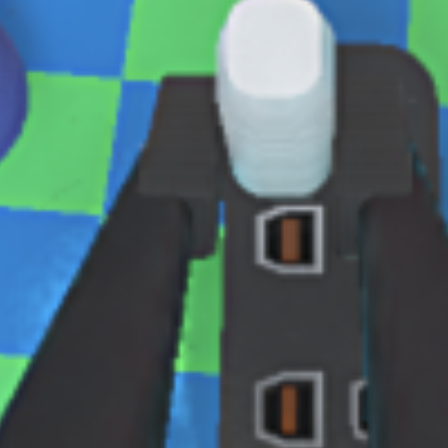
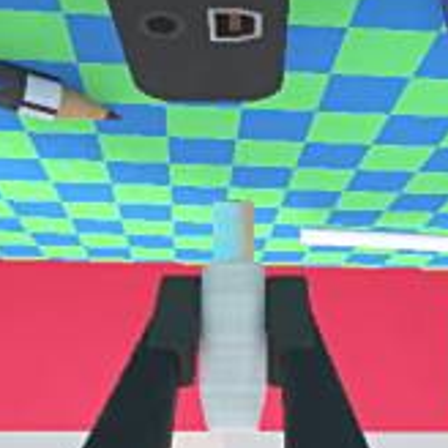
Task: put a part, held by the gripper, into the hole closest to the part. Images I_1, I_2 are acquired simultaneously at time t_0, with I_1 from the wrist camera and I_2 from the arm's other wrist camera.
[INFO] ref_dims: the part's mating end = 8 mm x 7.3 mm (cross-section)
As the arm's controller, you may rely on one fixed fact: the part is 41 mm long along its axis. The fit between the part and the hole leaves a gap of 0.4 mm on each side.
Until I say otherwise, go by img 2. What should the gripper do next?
It's lined up and straight, so push it straight in.

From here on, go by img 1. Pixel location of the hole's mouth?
[289, 239]

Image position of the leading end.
[284, 171]

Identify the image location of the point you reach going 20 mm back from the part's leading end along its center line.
[280, 118]

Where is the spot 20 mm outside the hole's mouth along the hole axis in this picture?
[287, 205]

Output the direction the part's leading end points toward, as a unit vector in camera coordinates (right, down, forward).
[0.00, 0.32, 0.95]

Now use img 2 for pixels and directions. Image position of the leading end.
[234, 206]

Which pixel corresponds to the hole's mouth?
[235, 25]

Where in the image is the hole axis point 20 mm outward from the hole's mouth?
[234, 121]

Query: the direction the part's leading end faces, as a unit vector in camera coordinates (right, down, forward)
[0.00, -0.98, 0.19]

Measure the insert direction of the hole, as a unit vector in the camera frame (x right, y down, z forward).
[0.00, -0.98, 0.19]

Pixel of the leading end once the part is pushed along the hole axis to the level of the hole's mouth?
[235, 24]

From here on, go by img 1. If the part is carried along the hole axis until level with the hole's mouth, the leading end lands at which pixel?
[289, 240]

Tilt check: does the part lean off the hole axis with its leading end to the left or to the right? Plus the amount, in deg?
0°
